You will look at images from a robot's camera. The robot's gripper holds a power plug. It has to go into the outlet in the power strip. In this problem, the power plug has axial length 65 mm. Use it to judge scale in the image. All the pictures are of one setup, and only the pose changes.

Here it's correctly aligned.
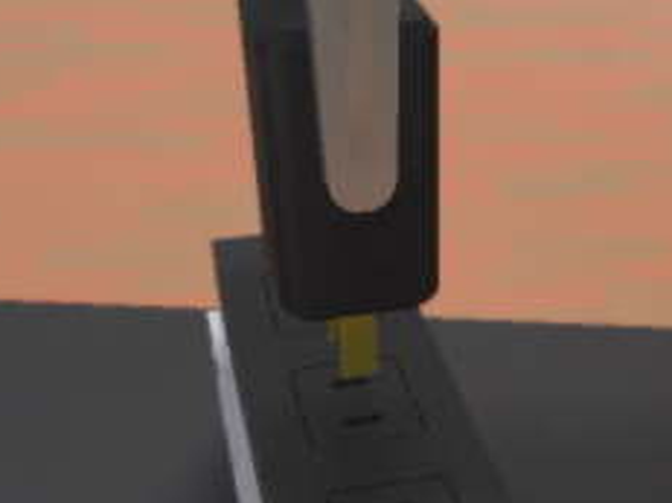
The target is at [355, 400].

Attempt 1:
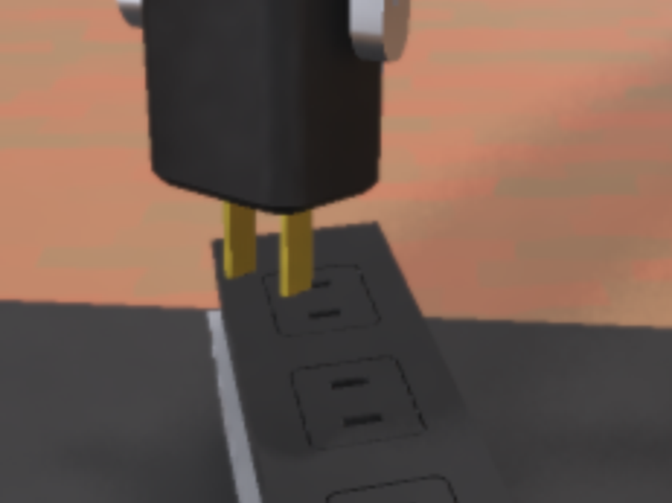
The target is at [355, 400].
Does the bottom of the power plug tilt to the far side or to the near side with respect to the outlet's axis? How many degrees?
near side, 10 degrees
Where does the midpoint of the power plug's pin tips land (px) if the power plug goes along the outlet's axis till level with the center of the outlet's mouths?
[282, 417]
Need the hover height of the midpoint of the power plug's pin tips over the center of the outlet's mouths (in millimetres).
28.9 mm

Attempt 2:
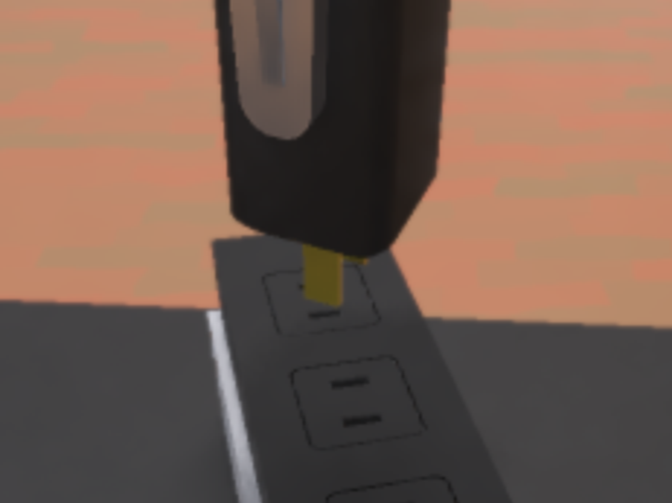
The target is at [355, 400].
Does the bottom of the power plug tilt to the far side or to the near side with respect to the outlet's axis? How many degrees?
far side, 9 degrees
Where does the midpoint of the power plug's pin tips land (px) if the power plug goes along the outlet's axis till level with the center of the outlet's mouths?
[344, 408]
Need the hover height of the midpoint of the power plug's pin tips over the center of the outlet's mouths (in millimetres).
27.9 mm

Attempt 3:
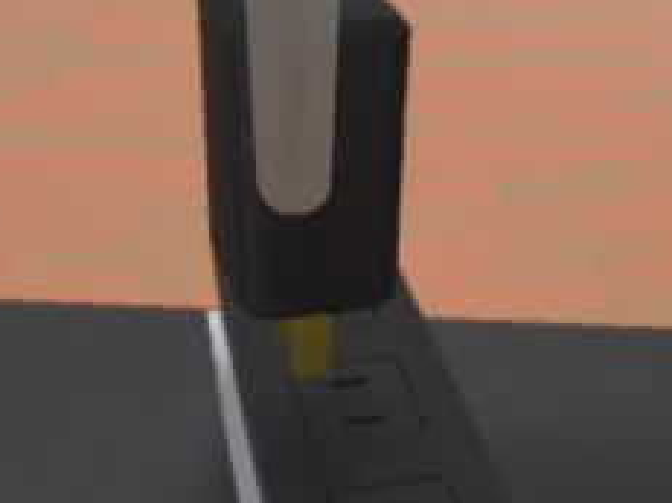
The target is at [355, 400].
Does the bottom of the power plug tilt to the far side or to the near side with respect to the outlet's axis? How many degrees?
0 degrees
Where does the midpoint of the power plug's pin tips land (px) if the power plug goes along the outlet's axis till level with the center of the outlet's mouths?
[305, 407]
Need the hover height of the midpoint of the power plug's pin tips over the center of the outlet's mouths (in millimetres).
11.8 mm

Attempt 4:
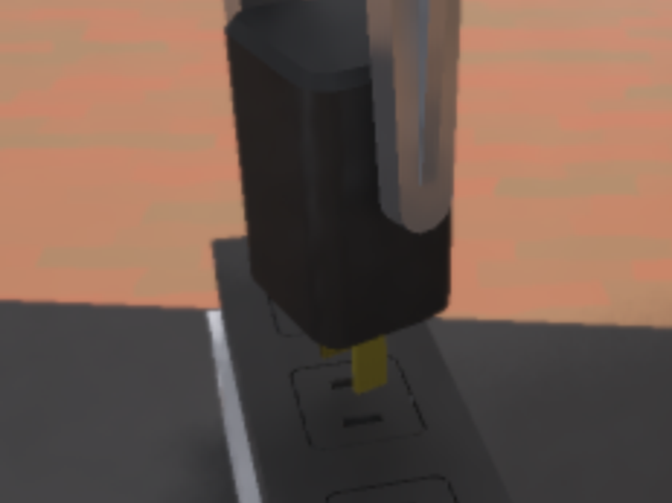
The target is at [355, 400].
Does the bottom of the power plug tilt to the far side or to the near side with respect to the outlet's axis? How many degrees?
far side, 3 degrees
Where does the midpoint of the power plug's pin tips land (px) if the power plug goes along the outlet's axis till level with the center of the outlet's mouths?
[354, 400]
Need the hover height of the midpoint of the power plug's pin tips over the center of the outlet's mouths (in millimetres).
7.0 mm

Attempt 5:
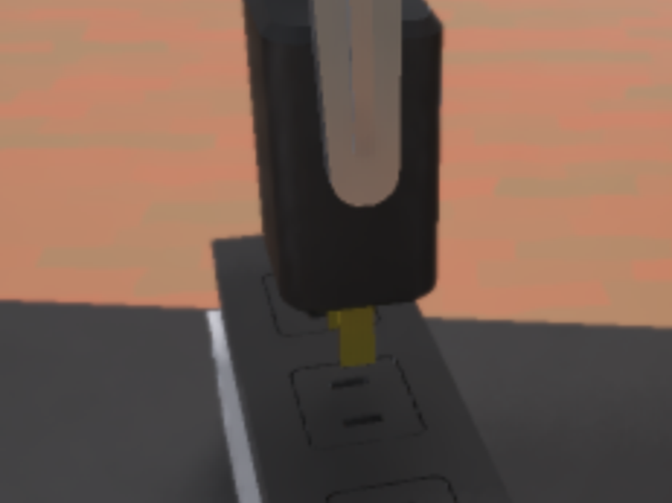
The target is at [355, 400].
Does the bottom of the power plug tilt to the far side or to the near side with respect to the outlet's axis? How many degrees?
far side, 2 degrees
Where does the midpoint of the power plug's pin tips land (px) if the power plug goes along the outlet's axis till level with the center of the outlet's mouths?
[353, 392]
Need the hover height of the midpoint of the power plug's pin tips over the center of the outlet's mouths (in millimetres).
10.9 mm

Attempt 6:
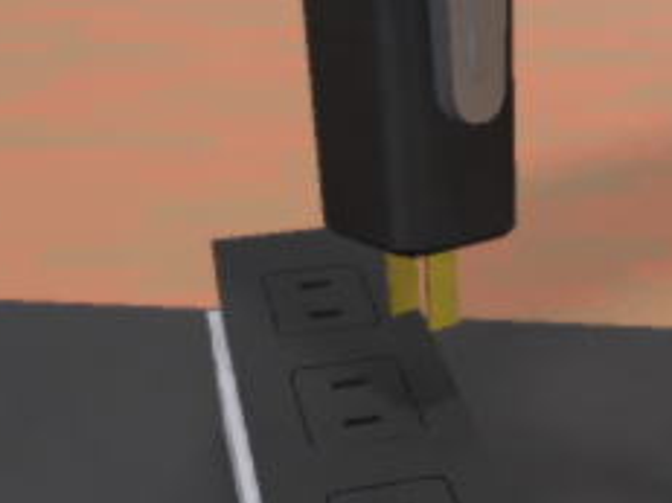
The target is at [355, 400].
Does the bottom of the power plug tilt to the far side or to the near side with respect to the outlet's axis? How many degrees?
near side, 12 degrees
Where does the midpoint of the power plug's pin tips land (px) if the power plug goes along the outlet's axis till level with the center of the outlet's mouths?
[424, 373]
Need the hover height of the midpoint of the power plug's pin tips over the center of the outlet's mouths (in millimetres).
12.7 mm

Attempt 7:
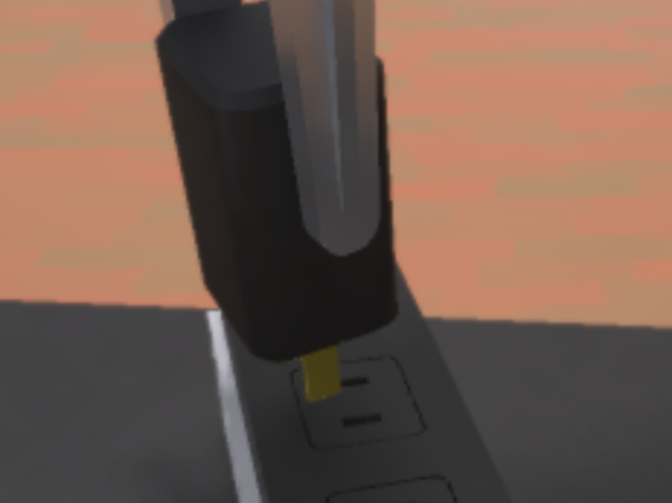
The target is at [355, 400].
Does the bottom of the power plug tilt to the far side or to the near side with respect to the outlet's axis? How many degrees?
far side, 5 degrees
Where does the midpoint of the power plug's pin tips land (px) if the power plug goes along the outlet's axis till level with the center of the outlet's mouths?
[312, 406]
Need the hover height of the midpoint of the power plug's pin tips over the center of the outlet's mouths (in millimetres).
6.9 mm
